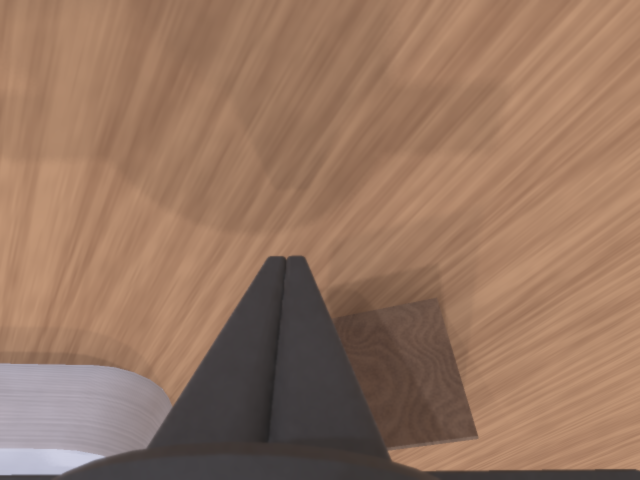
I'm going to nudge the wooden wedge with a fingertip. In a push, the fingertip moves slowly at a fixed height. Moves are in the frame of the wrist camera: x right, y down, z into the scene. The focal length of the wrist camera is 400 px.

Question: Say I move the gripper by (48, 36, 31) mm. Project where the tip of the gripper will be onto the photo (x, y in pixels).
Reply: (433, 364)

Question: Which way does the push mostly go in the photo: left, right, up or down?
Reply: right

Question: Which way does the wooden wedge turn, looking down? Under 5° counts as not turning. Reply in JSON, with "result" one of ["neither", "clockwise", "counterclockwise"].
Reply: {"result": "clockwise"}
